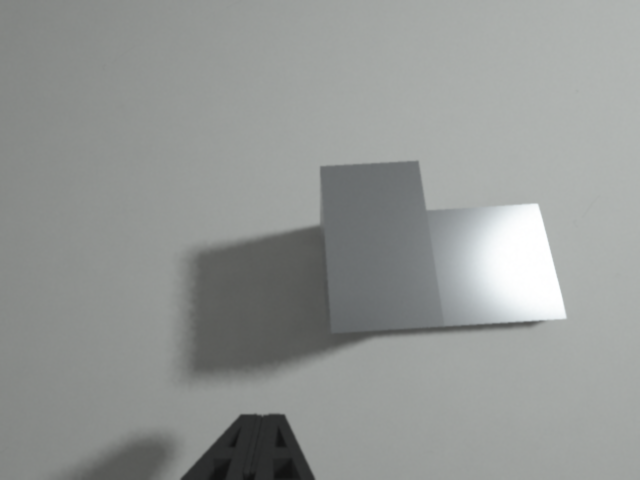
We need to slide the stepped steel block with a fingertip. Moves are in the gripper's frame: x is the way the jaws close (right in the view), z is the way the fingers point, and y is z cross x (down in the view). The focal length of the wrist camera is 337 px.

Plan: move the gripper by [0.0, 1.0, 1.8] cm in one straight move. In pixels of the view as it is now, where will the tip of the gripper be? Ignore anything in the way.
[272, 409]

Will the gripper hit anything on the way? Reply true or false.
false

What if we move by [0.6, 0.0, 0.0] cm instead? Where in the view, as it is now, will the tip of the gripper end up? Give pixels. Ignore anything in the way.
[282, 424]
